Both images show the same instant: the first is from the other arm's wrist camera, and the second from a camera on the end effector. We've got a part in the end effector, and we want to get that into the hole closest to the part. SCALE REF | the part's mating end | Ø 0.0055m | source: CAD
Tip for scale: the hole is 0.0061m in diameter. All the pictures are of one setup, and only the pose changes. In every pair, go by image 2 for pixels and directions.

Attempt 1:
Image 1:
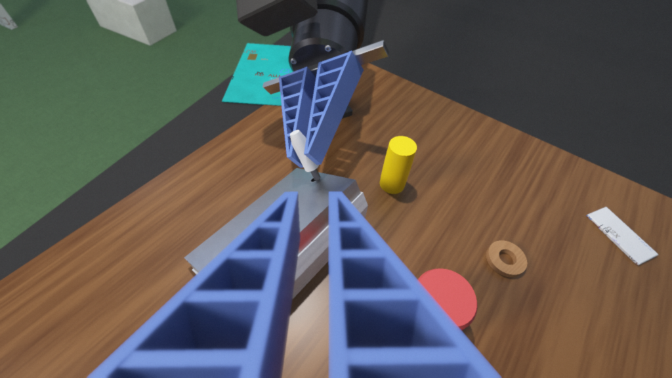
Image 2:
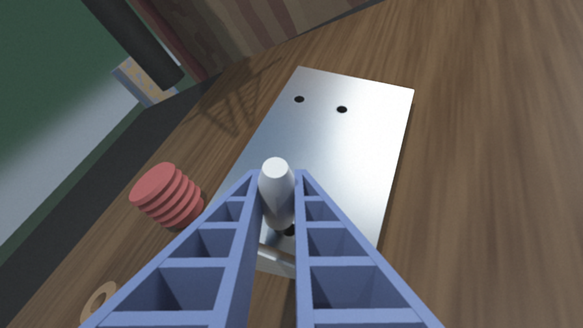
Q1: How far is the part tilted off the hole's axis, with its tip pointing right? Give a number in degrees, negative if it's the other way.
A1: -2

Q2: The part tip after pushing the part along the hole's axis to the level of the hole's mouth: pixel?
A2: x=280, y=229

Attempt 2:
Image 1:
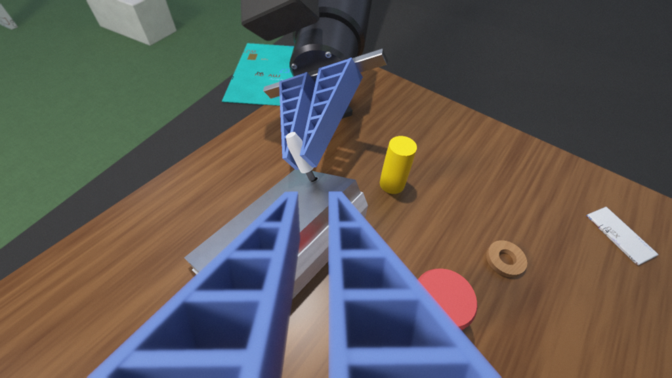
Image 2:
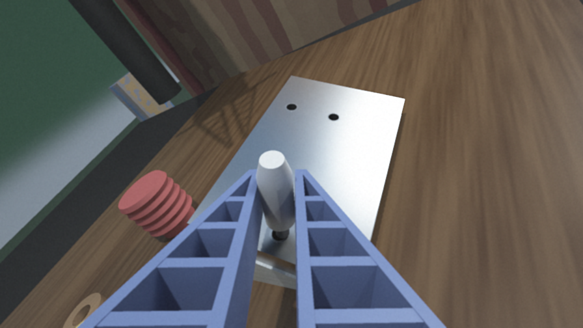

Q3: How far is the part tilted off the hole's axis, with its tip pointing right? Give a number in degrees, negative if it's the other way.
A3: 1

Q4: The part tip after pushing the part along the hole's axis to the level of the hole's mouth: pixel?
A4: x=282, y=233

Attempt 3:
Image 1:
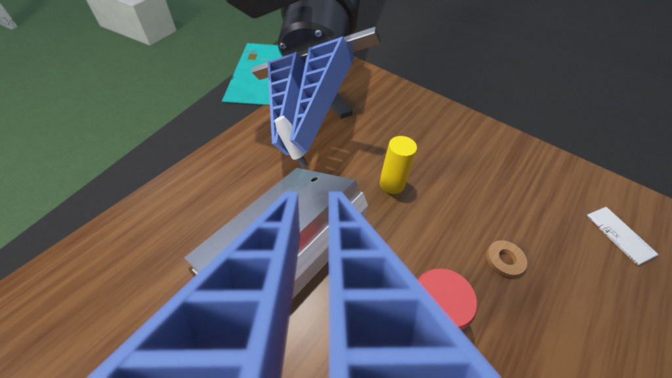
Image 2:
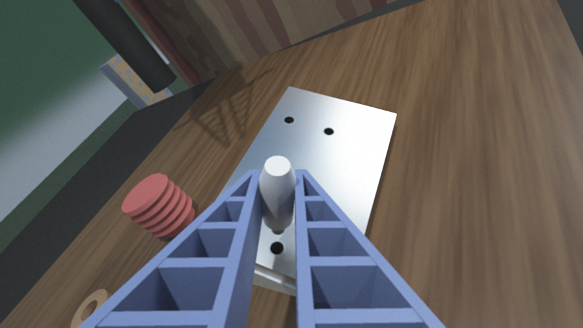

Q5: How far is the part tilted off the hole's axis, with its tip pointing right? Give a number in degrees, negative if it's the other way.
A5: -2

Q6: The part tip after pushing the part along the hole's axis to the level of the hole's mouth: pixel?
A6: x=279, y=242

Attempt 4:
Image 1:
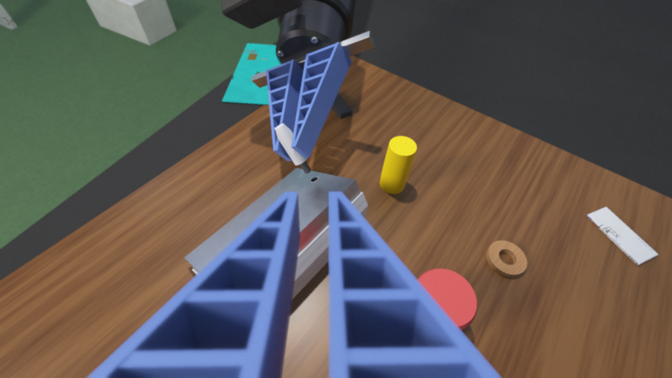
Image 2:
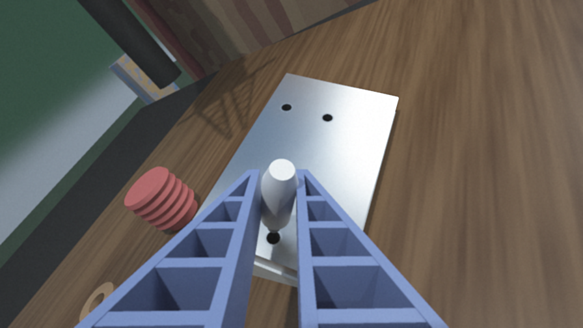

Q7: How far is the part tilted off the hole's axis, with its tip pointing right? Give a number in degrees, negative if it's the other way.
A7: -9

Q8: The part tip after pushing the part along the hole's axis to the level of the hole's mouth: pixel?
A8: x=275, y=234
